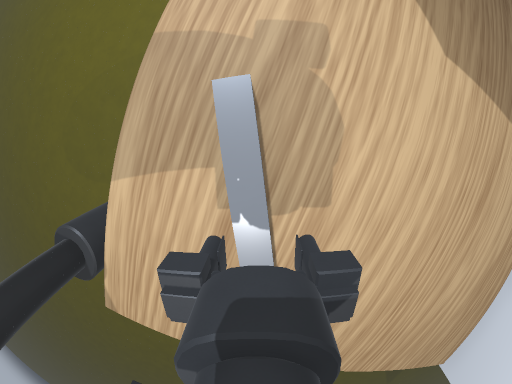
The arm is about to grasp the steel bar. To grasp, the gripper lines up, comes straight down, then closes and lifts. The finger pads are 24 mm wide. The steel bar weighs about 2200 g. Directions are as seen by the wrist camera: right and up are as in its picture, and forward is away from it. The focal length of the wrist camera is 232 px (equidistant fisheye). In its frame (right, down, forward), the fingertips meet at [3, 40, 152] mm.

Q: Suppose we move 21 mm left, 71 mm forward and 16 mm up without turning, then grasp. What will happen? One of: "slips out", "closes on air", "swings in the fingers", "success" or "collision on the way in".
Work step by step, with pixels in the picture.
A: Open fingertips: [213, 216] and [261, 216]
Their height above the table: 25 mm
Way in: a finger hits the steel bar at [262, 207].
Answer: collision on the way in
